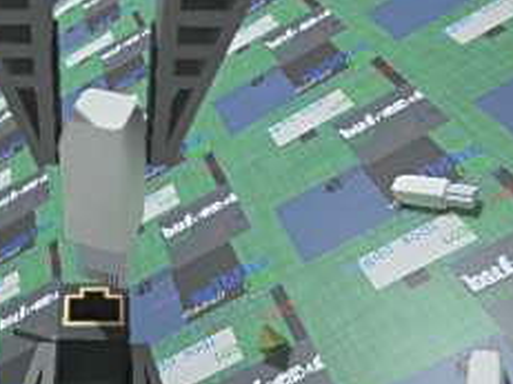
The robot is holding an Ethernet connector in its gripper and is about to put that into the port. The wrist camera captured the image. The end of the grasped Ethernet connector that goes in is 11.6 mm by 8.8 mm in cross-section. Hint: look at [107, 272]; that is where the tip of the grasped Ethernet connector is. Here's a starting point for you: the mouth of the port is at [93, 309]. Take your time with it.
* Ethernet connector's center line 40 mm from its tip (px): [103, 133]
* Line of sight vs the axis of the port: 39°
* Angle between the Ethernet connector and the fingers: 2°
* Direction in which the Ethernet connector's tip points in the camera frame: [0.02, 0.80, 0.61]
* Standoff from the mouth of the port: 7.9 mm
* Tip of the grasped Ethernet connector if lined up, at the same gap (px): [93, 286]
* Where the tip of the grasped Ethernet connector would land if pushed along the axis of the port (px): [106, 295]
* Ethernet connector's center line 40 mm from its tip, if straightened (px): [108, 129]
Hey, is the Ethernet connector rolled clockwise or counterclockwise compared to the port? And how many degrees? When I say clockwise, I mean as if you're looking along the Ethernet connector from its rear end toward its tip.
Clockwise, 20°
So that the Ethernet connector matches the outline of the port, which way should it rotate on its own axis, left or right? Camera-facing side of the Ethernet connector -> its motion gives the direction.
Right
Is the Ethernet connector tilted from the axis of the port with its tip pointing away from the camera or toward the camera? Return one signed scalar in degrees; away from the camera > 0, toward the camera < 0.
1
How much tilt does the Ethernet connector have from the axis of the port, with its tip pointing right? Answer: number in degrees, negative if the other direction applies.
1
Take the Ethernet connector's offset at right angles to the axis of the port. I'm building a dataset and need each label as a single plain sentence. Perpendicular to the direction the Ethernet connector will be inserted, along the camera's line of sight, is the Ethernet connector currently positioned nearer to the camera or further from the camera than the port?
It is positioned further from the camera.
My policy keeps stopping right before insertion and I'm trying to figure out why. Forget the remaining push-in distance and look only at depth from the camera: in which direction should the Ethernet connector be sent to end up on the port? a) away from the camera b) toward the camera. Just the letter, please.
b
